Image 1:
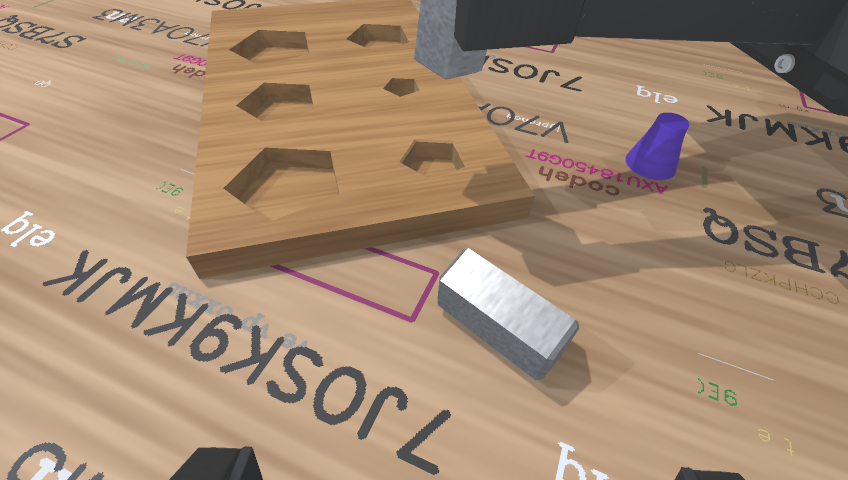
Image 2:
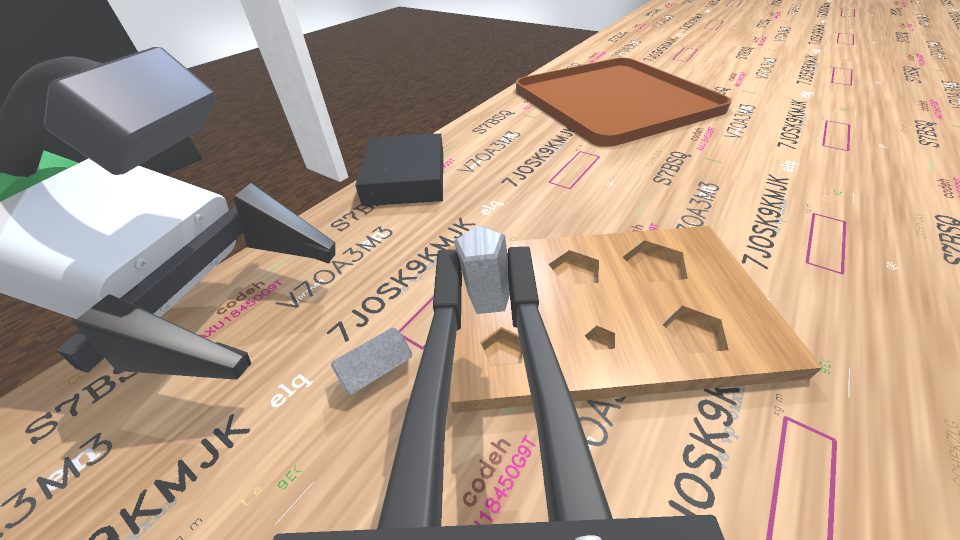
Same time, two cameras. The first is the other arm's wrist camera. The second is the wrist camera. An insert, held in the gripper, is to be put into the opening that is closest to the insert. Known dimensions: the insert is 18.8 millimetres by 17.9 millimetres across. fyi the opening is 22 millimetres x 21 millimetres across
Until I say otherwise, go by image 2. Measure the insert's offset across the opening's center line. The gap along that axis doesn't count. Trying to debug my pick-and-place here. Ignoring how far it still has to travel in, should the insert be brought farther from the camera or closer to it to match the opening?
Farther

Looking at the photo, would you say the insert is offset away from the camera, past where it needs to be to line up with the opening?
No

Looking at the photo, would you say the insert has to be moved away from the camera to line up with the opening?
Yes

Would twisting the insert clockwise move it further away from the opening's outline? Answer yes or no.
Yes

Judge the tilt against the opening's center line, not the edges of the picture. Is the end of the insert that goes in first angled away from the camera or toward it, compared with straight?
away

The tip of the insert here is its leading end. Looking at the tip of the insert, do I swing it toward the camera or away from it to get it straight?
Toward

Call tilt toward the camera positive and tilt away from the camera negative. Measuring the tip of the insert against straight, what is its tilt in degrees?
-5°

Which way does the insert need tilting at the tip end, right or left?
Left

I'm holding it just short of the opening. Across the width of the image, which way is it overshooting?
To the left.
